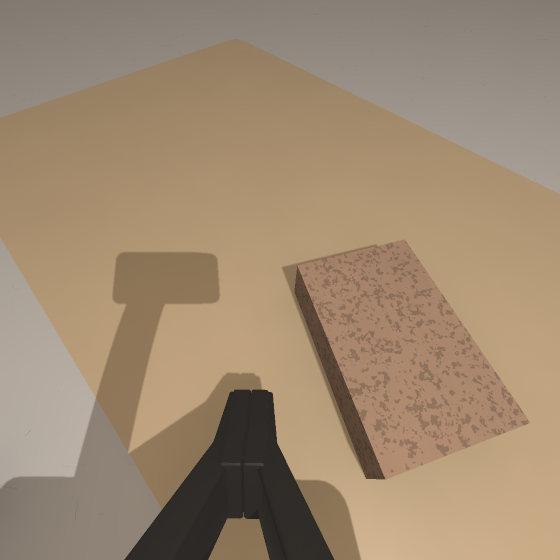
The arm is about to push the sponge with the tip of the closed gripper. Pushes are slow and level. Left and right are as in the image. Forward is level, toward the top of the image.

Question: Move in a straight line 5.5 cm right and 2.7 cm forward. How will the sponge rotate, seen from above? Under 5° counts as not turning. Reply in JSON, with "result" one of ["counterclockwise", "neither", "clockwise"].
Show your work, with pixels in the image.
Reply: The push goes from (251, 413) to (369, 352).
In the image, it goes mostly right.
The center of mass is at (387, 343).
The push's line passes through the center of mass.
Pushing right, through the center of mass, slides it with almost no turn.
Answer: {"result": "neither"}
